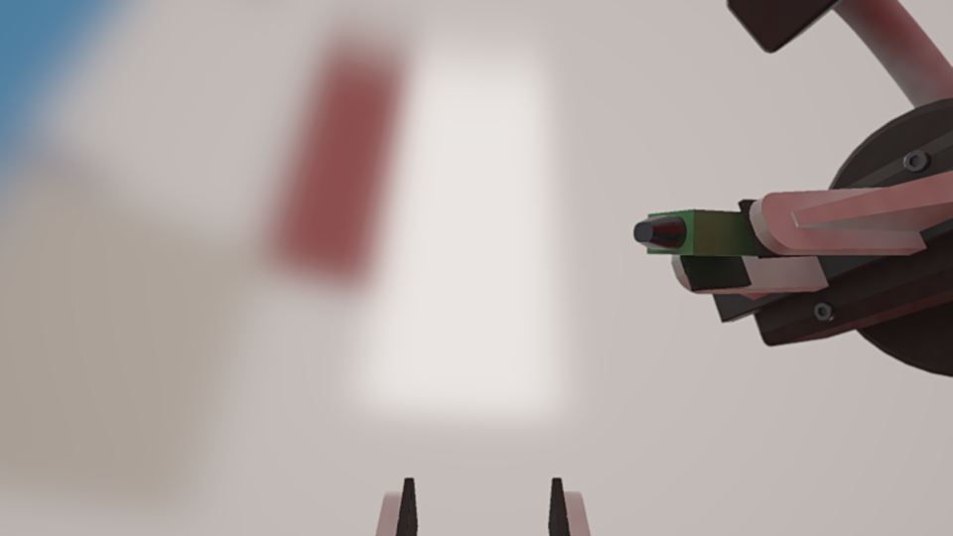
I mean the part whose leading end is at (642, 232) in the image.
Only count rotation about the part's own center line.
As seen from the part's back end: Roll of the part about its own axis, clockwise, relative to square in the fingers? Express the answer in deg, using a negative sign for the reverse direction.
-23

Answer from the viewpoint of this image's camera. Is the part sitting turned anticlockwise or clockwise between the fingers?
Clockwise

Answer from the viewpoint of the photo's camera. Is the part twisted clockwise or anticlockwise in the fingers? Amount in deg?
Clockwise, 23°
